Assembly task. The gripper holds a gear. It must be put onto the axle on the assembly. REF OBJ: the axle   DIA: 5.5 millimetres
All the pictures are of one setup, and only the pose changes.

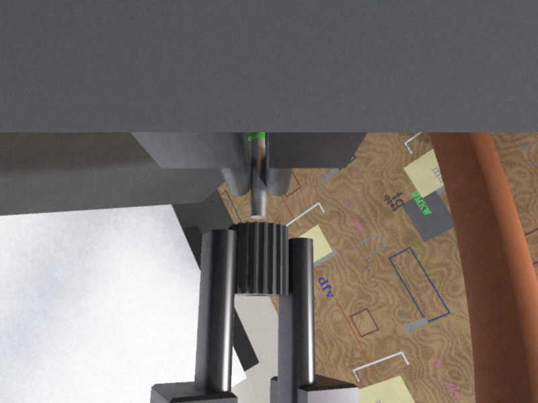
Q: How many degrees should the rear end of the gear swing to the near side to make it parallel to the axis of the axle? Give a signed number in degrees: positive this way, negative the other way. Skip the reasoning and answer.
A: -0.5
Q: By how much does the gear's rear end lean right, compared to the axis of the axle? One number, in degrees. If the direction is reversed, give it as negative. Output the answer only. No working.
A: -0.7
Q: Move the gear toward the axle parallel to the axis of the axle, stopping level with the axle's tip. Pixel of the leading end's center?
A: (258, 217)

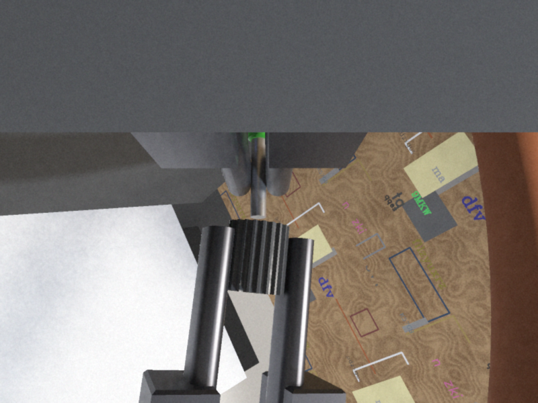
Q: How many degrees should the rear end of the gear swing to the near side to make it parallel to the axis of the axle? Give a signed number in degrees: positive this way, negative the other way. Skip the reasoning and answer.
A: 3.7
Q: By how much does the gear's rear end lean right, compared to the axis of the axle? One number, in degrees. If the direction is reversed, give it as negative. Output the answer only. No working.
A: -5.4
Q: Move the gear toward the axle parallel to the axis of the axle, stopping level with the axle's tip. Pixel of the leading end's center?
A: (259, 215)

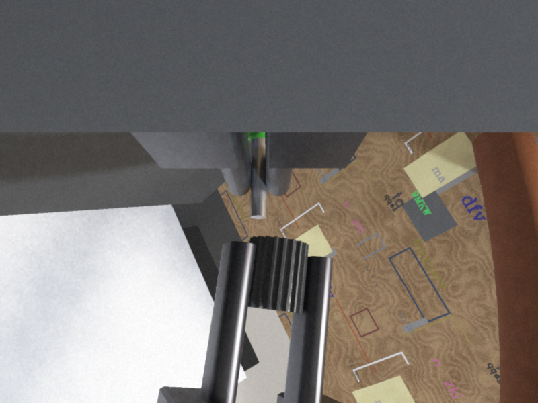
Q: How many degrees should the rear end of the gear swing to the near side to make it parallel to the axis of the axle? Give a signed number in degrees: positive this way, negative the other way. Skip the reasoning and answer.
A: -0.5
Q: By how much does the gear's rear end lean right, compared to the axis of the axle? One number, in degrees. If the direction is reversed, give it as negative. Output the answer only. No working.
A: -6.8
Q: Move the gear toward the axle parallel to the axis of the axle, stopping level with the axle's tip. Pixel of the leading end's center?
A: (278, 217)

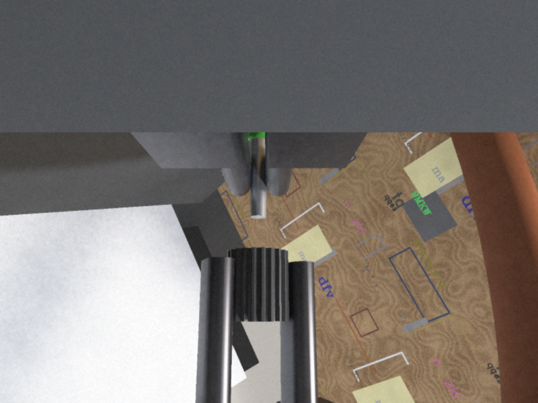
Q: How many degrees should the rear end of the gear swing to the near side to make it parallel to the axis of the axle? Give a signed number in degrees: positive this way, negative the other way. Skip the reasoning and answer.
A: 0.0
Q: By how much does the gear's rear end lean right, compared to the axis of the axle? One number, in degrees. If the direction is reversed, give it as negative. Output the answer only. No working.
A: 0.0
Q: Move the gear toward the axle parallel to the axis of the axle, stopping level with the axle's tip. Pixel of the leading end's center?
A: (258, 217)

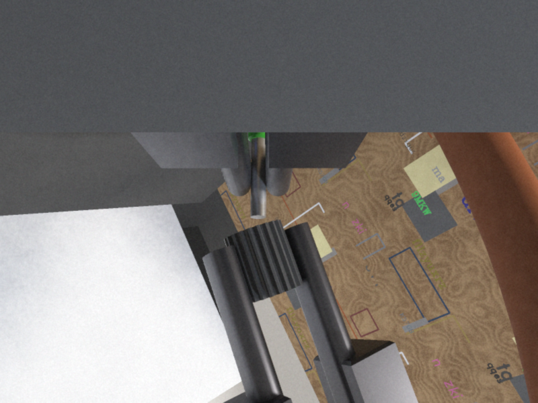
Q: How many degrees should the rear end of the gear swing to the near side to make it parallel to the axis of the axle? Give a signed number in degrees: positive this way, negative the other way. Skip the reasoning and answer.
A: 5.2
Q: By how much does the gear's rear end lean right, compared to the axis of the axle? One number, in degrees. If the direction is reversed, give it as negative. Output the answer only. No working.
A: 19.4
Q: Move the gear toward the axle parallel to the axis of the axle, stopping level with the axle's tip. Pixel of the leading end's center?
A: (252, 216)

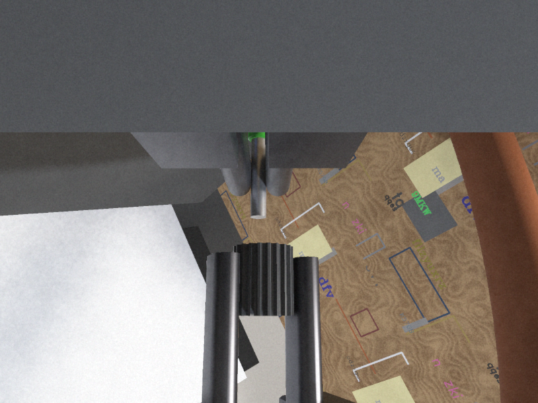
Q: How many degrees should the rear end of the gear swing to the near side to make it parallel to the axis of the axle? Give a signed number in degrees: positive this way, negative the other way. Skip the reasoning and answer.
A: 0.0
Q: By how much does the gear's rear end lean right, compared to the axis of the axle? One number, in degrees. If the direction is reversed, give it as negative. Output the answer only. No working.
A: 0.0
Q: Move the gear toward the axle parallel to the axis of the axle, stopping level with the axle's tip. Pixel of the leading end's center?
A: (263, 217)

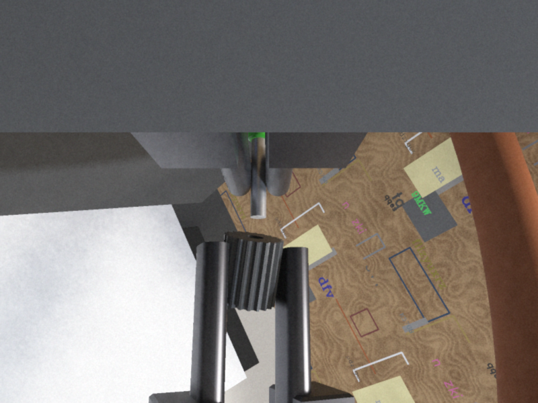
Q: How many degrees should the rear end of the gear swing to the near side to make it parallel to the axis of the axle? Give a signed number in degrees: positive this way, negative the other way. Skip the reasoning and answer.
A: 18.8
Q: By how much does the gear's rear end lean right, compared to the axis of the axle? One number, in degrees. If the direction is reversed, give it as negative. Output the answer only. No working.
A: -7.6
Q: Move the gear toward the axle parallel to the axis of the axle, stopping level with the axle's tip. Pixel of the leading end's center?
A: (254, 217)
